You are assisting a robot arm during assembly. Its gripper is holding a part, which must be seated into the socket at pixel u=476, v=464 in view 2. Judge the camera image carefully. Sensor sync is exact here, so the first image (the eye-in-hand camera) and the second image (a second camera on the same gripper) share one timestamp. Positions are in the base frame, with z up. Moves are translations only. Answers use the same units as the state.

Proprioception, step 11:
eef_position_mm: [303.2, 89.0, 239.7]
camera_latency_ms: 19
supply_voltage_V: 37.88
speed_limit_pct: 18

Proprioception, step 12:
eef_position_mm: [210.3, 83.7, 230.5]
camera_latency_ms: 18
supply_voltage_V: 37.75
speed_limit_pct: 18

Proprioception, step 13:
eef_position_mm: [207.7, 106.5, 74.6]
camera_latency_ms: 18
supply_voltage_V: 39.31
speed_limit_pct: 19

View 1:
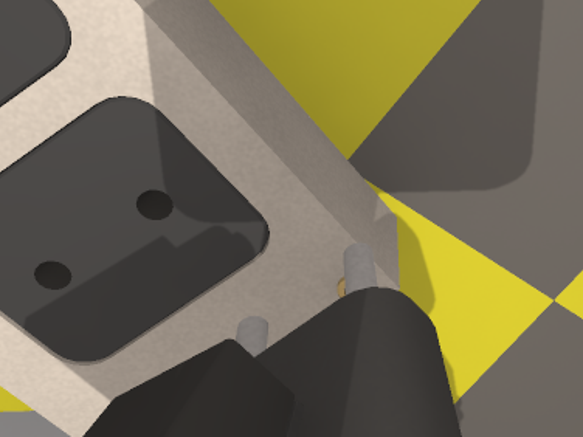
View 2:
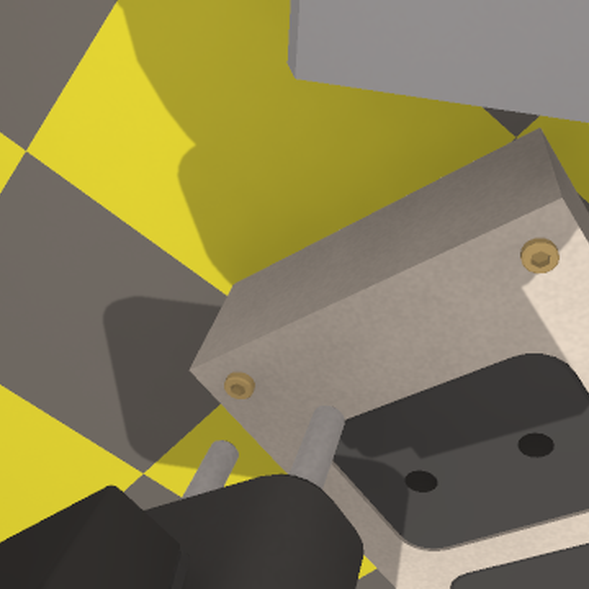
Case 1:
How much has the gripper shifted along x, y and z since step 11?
[-95.5, 17.5, -165.1]
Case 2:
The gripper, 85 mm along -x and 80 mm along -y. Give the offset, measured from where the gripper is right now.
[-85.0, -80.0, 0.0]
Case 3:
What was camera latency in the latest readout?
18 ms
